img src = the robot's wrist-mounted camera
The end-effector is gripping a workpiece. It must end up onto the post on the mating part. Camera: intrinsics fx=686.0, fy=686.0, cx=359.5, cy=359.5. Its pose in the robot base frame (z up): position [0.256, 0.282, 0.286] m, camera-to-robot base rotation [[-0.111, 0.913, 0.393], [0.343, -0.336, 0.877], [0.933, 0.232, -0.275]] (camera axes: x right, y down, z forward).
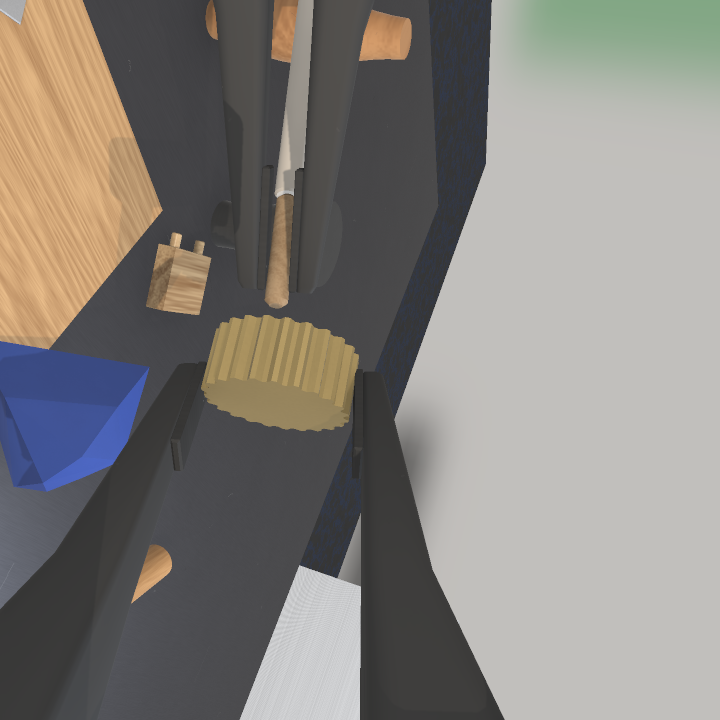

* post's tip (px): (275, 305)
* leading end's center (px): (287, 348)
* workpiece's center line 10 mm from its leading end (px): (279, 385)
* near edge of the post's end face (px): (275, 303)
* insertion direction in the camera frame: [0.07, -0.94, 0.32]
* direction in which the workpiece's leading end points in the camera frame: [0.15, -0.91, 0.38]
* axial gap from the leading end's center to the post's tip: 11.1 mm
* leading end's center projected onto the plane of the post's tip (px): (292, 307)
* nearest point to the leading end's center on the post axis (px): (270, 347)
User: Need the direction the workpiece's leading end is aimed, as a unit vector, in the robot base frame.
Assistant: [-0.70, 0.69, -0.17]
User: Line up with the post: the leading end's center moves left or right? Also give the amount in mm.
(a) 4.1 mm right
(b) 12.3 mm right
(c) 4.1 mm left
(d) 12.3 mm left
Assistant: c
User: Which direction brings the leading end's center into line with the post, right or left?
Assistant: left
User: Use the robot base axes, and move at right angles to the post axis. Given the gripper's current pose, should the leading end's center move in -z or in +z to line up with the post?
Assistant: -z
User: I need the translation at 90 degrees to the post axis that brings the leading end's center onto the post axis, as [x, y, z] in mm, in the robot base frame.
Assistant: [0.1, -1.4, -3.9]
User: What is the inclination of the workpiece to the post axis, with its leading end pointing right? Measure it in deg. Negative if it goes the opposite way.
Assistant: 6
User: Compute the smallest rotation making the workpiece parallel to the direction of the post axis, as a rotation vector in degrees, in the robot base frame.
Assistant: [-4, -3, 4]
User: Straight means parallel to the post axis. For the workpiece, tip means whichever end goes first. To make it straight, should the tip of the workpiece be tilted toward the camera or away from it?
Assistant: The tip should be tilted 3° toward the camera.
